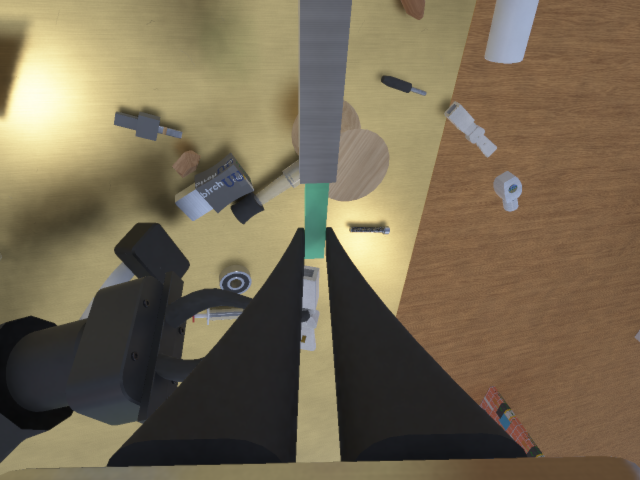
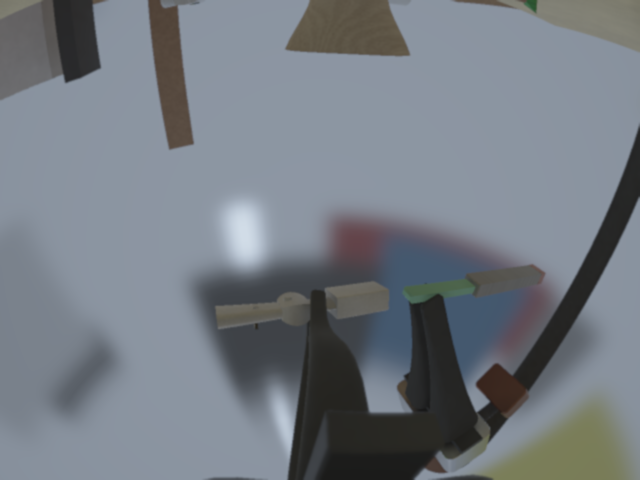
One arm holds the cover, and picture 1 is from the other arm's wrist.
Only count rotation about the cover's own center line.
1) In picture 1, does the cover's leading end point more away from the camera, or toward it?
Toward
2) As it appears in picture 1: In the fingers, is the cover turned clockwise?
Yes
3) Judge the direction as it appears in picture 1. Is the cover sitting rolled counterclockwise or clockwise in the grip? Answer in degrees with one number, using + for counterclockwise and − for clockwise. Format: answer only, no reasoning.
-17
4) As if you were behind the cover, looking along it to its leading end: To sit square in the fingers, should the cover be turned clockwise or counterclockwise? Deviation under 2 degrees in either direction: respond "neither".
Clockwise
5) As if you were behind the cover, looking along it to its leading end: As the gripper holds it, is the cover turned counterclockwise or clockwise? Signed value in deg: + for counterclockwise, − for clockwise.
+17
